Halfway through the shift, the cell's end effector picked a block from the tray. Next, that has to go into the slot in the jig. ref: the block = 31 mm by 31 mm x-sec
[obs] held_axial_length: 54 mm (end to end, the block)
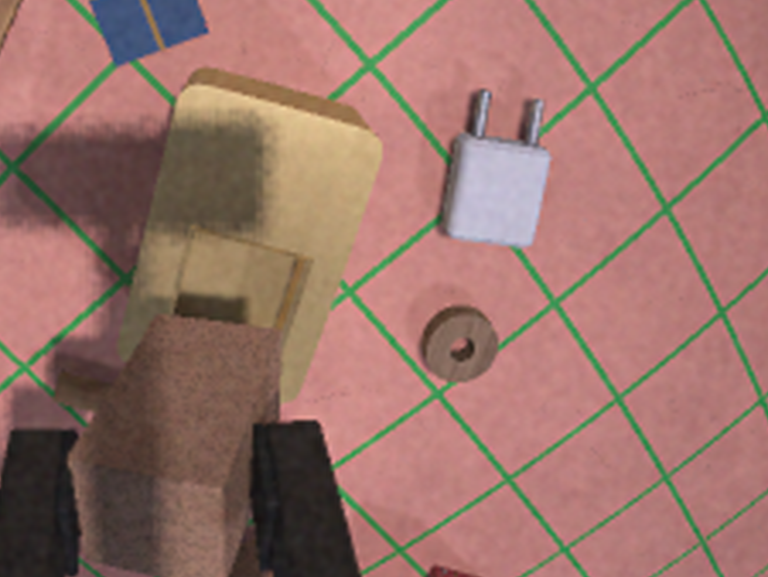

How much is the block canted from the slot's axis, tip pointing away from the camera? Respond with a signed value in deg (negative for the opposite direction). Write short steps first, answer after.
Tip at (220, 372)
50 mm back along its center line: (154, 515)
If it were straight, that would be at (208, 496)
The difference has a component of 28.5 px away from the camera
At about 3.85 px/mm, that's 28.5 / 3.85 = 7.4 mm
Its rear end leans asin(7.4 / 50) = 9° that way, so its tip points towards the camera
=> -9
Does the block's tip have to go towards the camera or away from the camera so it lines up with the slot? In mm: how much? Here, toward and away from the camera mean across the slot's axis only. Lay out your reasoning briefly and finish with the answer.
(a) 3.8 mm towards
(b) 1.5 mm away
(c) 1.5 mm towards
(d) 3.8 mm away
Tip at (220, 372), slot at (235, 299)
Gap along the axis ≈ 37.1 mm
Pushed straight in, it lands at (225, 310)
Its miss has a component of 12.0 px away from the camera
Scale that way ≈ 3.12 px/mm
Offset = 12.0 / 3.12 = 3.8 mm
=> a
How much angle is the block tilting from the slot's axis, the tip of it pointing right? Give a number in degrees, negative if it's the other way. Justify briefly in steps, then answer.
Tip at (220, 372)
50 mm back along its center line: (154, 515)
If it were straight, that would be at (208, 496)
The difference has a component of 53.8 px left
At about 5.04 px/mm, that's 53.8 / 5.04 = 10.7 mm
Its rear end leans asin(10.7 / 50) = 12° that way, so its tip points right
=> +12
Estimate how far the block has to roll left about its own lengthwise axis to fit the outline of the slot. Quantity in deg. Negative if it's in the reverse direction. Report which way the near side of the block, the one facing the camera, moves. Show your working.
Across its tip, its midline runs from (163, 363) to (278, 380)
Matched to the slot, that would run from (164, 351) to (276, 392)
So it's rolled about 15° left
=> -15
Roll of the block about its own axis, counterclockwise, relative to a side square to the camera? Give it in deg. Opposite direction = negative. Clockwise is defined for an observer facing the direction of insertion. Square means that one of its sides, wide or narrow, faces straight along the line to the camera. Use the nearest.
+20
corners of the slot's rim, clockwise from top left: (195, 233), (306, 262), (272, 360), (167, 333)
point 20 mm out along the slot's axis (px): (234, 329)
